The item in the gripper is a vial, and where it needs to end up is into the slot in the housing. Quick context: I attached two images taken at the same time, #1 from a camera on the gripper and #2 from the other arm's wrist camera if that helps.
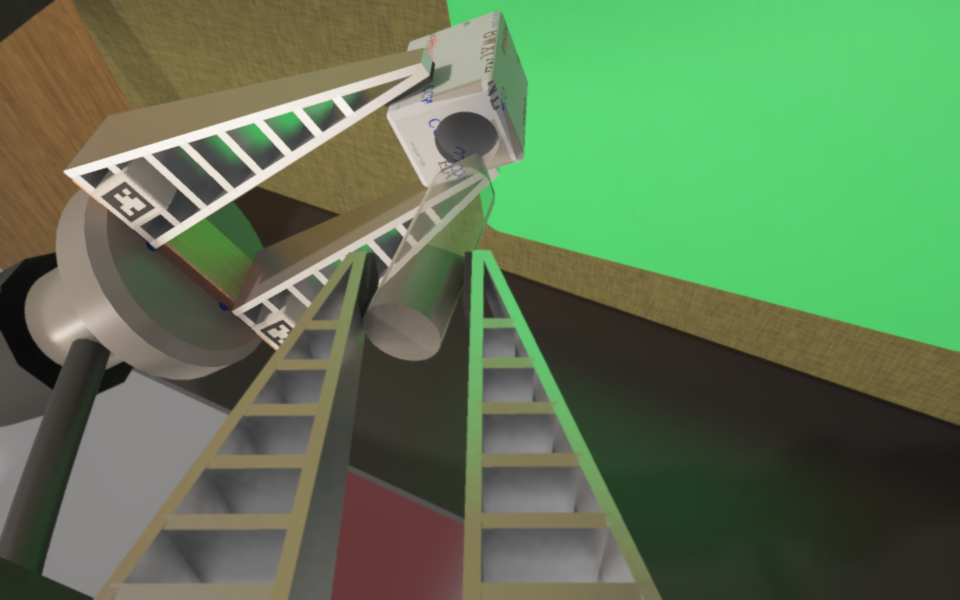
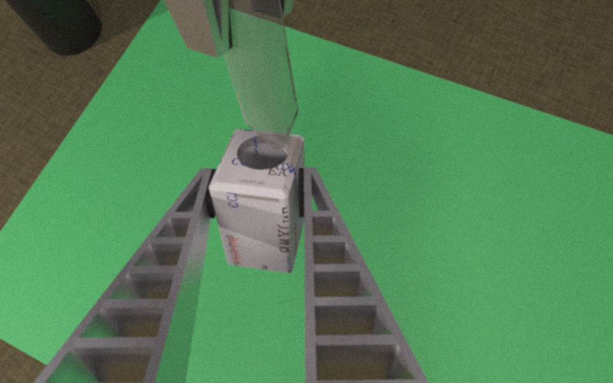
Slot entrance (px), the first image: (466, 140)
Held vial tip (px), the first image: (477, 160)
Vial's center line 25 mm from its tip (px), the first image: (455, 210)
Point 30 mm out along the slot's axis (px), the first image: (457, 202)
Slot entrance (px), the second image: (262, 151)
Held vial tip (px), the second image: (278, 144)
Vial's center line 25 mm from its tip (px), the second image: (266, 93)
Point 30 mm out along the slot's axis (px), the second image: (255, 82)
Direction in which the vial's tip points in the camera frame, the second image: [0.11, 0.58, 0.81]
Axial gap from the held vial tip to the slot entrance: 3.0 mm
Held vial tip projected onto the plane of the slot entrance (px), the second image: (279, 151)
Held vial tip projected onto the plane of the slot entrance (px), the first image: (478, 155)
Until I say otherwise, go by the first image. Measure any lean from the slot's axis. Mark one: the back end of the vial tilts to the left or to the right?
left
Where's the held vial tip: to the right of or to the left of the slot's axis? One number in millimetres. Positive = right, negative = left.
4.0
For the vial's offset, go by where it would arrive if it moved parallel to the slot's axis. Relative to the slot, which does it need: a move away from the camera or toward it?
toward
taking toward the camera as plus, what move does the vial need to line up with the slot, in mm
+4.5 mm
